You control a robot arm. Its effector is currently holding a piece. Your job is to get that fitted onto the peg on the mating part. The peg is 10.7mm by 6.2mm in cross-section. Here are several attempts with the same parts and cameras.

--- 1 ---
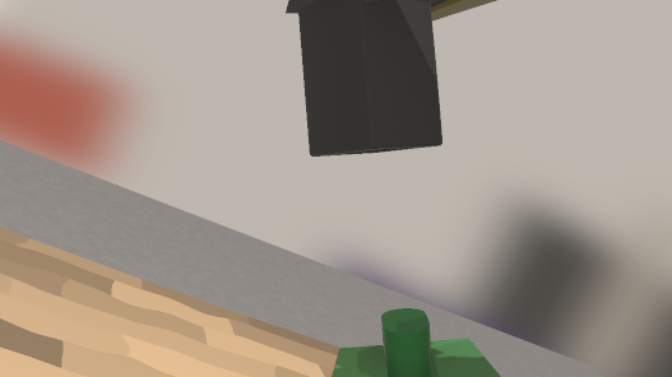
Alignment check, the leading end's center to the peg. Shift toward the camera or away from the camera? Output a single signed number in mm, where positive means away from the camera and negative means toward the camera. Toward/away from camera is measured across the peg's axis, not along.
+4.2
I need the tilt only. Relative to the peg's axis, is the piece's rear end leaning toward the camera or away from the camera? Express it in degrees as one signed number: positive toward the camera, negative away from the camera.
-6
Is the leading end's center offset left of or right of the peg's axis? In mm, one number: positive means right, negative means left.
-2.5
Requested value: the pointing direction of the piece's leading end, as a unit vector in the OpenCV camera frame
[0.08, 0.99, 0.12]
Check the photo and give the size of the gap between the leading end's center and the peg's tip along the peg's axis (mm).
23.2 mm

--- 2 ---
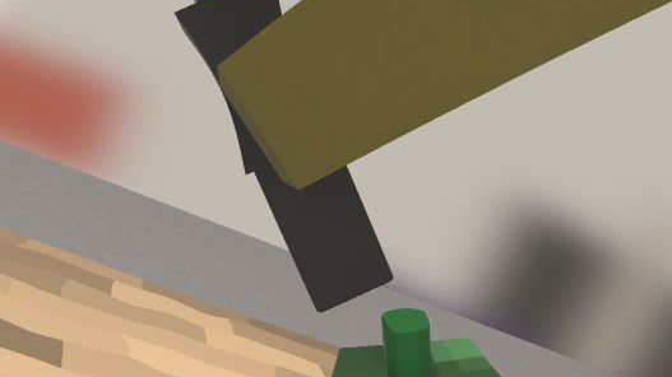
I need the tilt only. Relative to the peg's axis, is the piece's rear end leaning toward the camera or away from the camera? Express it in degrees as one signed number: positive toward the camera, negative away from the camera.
+2
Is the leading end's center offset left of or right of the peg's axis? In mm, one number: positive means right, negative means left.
-7.4
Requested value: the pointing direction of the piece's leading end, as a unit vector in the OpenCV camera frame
[0.39, 0.89, 0.21]
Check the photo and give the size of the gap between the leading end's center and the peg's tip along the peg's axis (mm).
5.5 mm

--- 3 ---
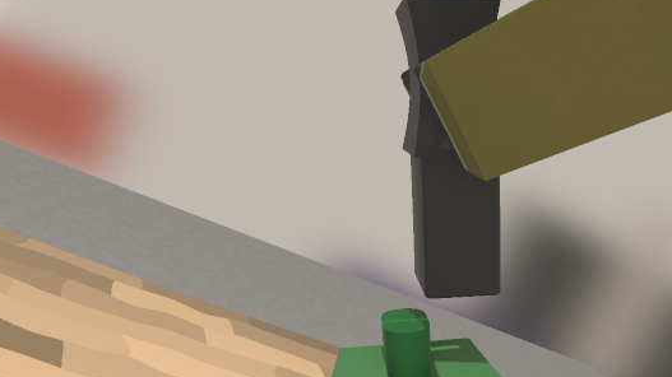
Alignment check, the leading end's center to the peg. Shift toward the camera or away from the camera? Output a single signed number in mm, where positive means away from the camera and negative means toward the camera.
-8.2
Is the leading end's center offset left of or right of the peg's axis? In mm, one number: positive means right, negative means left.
+7.3
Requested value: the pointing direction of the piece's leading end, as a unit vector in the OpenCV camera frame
[0.06, 0.98, 0.21]
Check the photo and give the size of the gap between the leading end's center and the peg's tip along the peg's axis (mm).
2.5 mm

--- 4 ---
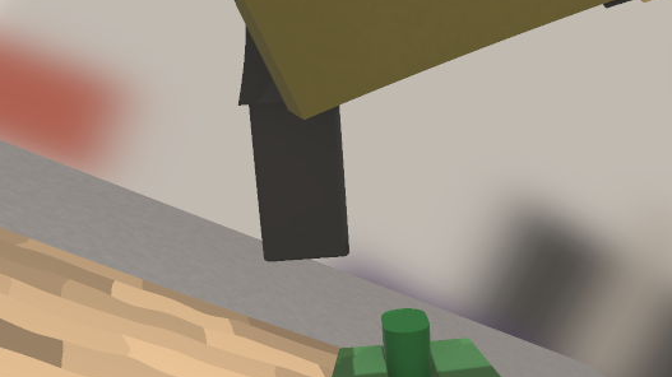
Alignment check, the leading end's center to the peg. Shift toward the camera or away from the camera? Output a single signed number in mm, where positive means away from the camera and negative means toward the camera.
+0.5
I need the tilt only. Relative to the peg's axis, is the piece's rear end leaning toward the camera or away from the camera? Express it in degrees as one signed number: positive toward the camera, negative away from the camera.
+5
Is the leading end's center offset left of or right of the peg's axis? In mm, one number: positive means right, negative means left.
-12.1
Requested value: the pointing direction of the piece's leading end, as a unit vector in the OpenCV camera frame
[0.07, 0.95, 0.30]
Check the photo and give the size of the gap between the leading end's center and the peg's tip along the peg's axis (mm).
11.7 mm
